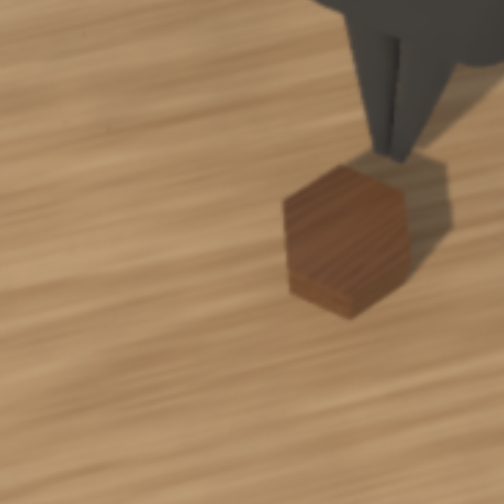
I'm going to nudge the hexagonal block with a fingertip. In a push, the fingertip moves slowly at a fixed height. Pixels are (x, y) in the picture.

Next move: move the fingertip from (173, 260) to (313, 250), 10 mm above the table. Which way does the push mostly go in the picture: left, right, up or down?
right

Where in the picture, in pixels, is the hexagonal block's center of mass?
(345, 243)

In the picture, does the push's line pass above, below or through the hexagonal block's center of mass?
Through it

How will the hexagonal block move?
It slides along with almost no turn.
